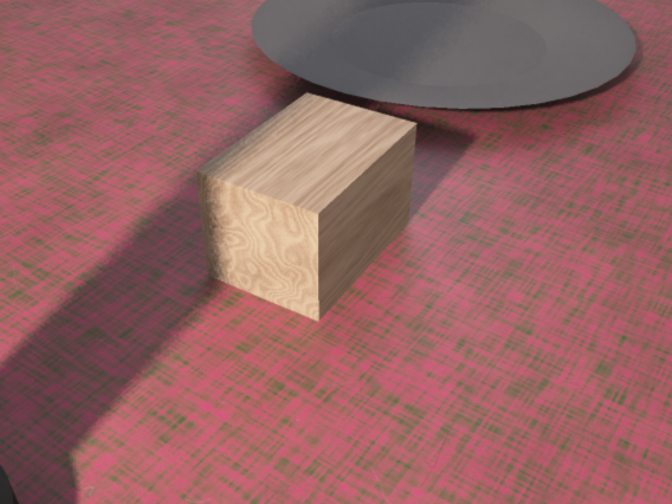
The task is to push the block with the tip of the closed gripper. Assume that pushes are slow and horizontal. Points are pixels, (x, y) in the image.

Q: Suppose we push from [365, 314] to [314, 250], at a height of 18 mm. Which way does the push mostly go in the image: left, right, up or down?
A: up

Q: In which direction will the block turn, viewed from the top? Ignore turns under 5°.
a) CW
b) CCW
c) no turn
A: a
